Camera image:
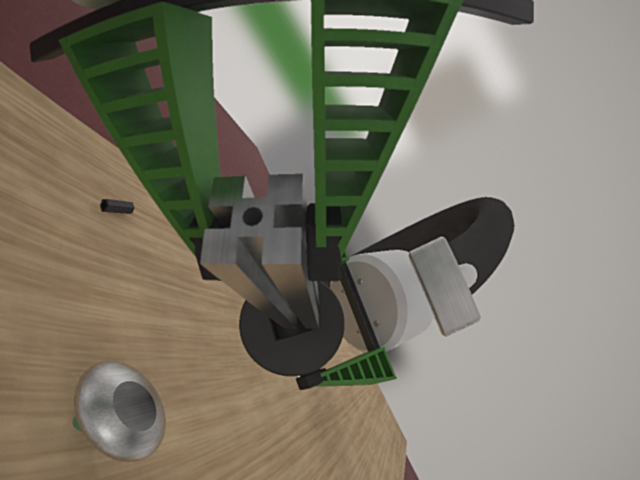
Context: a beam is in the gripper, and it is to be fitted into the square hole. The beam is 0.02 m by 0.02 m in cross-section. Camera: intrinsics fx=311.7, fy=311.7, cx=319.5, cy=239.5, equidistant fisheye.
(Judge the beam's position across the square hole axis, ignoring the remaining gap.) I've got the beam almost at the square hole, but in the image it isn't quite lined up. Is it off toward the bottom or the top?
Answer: top

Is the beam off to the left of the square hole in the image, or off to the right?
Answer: It's off to the right.

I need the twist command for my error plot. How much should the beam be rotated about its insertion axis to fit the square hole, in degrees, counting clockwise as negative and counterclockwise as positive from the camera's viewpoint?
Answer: 18°

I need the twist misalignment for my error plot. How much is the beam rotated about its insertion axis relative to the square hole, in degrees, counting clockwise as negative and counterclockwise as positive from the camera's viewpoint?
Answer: -18°

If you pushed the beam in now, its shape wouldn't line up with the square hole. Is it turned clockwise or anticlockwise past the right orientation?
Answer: It's turned clockwise past it.
